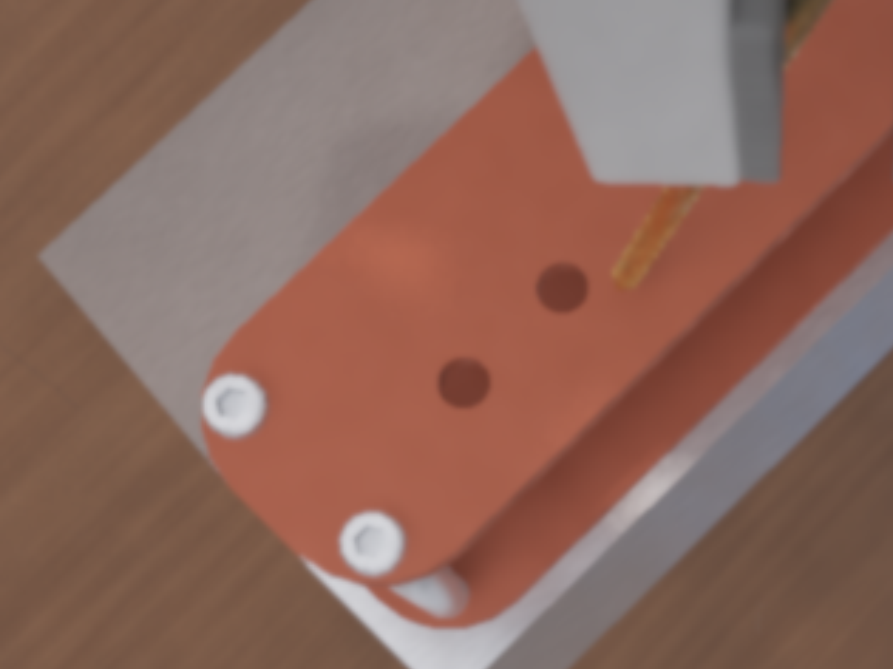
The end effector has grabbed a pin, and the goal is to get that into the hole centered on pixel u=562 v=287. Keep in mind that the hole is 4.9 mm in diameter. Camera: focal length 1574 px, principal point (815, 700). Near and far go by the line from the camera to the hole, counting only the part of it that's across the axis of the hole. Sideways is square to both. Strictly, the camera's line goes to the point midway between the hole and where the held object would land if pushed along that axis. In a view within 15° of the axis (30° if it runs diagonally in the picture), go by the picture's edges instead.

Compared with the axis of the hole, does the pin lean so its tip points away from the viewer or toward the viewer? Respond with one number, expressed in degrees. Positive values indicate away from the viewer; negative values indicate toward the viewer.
9
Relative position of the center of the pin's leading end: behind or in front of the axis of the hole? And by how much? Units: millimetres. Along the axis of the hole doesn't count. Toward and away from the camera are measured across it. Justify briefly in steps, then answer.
Tip at (617, 288), hole at (562, 287)
Gap along the axis ≈ 0.2 mm
Pushed straight in, it lands at (617, 289)
Its miss has a component of 21.9 px toward the viewer
Scale that way ≈ 10.59 px/mm
Offset = 21.9 / 10.59 = 2.1 mm
Answer: in front, 2.1 mm
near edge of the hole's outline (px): (571, 311)
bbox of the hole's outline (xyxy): [536, 262, 588, 313]
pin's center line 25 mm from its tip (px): (685, 185)
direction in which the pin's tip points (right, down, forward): [-0.33, 0.07, 0.94]
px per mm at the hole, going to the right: 11.0
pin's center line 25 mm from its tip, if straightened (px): (575, 168)
